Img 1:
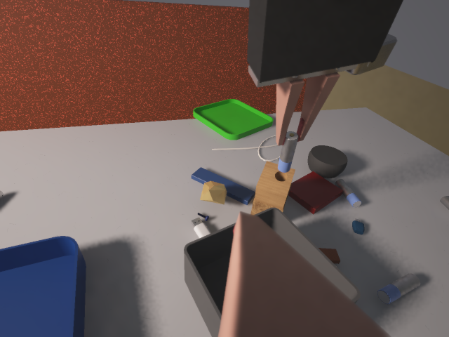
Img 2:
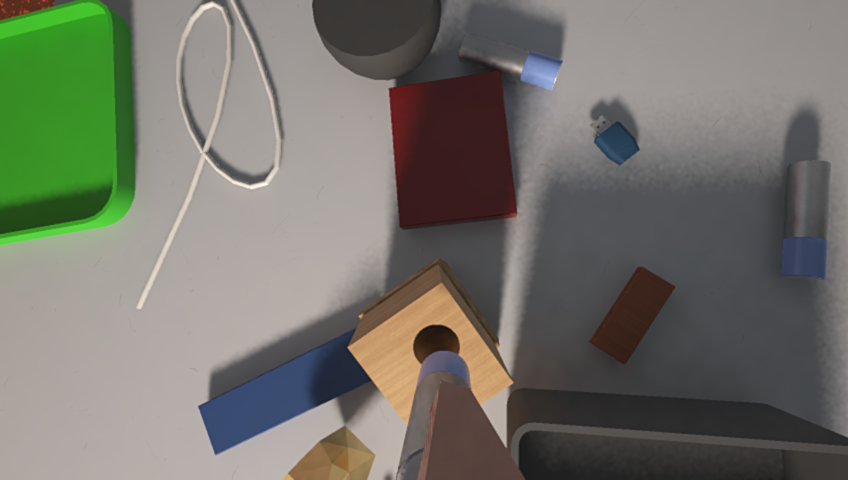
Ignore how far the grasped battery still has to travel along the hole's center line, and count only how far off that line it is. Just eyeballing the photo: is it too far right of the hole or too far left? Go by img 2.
It's too far right.

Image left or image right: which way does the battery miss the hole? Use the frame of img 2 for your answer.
Image right

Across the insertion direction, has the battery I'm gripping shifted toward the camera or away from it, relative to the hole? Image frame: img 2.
It has shifted away from the camera.

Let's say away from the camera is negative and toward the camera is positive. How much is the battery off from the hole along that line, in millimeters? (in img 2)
-1.0 mm

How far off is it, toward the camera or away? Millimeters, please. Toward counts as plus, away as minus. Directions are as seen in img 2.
-1.0 mm
